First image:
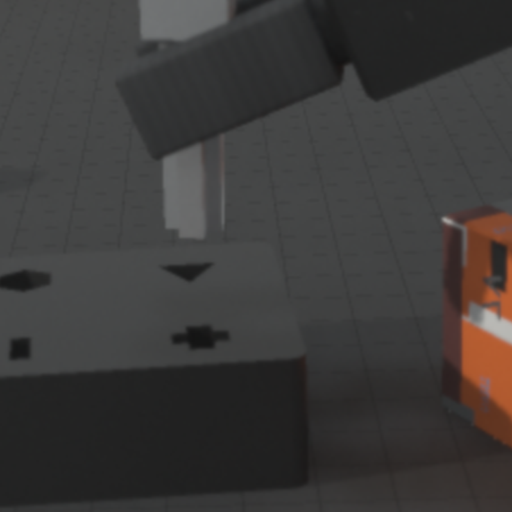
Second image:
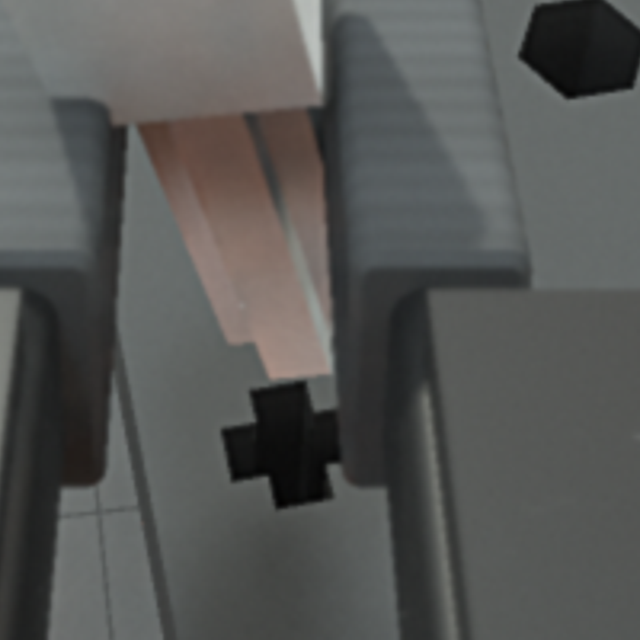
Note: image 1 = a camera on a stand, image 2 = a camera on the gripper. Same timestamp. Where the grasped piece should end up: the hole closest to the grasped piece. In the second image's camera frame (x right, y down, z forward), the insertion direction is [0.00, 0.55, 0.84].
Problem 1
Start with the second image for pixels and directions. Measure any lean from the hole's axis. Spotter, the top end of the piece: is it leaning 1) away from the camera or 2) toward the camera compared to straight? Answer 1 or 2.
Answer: 2
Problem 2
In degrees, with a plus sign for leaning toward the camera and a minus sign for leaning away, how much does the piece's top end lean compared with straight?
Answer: +3°
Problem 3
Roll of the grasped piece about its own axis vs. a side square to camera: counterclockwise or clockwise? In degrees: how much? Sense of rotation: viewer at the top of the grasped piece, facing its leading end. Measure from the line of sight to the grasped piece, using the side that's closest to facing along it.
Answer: 16° clockwise
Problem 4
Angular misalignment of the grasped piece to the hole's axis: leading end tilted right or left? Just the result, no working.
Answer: Right
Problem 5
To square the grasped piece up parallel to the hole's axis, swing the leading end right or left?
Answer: Left
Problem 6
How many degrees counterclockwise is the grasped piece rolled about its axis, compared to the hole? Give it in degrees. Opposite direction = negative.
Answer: -11
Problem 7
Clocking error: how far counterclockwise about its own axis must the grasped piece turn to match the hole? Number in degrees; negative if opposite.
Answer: 11
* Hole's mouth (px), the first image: (200, 337)
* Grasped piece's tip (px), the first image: (195, 223)
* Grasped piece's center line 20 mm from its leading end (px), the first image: (191, 104)
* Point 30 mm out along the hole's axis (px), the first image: (192, 150)
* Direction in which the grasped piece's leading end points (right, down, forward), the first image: [0.04, 0.87, 0.49]
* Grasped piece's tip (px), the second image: (298, 310)
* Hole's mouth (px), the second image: (291, 443)
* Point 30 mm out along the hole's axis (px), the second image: (305, 214)
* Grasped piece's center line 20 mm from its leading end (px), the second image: (240, 144)
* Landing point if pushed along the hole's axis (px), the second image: (290, 442)
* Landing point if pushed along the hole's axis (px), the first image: (199, 337)
